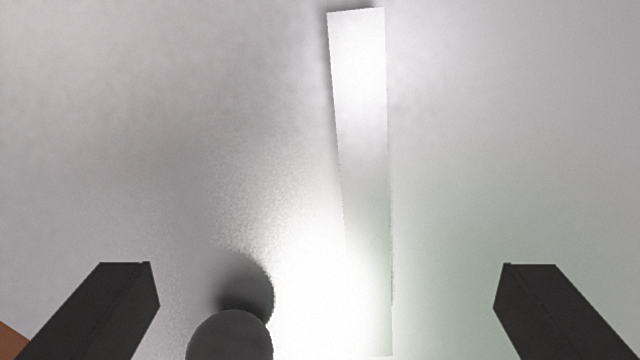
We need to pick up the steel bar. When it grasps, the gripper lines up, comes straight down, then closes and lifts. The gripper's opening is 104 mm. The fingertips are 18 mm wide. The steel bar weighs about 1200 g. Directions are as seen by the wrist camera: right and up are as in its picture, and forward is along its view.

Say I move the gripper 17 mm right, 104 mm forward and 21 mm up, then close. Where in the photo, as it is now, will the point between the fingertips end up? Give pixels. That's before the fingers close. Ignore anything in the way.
(351, 199)

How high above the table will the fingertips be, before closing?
17 mm

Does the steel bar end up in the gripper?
Yes
